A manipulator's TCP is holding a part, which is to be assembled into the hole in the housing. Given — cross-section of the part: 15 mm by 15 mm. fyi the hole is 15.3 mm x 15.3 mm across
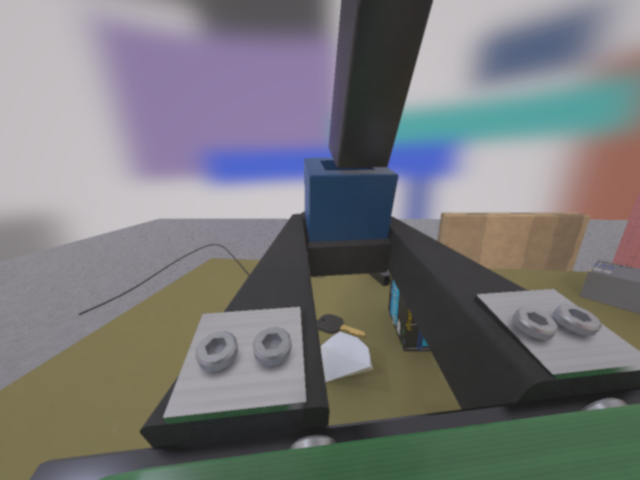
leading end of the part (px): (356, 156)
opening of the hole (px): (345, 164)
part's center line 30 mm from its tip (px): (380, 17)
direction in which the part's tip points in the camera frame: [-0.06, 0.72, 0.69]
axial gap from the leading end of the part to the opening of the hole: 3.6 mm

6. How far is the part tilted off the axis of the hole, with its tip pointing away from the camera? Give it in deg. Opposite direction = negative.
13

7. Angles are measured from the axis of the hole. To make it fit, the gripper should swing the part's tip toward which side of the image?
Right

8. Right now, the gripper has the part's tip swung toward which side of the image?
Left

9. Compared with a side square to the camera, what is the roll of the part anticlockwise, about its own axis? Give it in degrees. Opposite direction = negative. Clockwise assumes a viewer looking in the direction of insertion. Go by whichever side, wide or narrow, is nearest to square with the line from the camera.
19

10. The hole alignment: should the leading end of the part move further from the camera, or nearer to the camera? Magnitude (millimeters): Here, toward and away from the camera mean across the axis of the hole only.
further, 4.9 mm

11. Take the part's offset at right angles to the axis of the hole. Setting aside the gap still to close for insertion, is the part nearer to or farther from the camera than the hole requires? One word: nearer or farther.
nearer
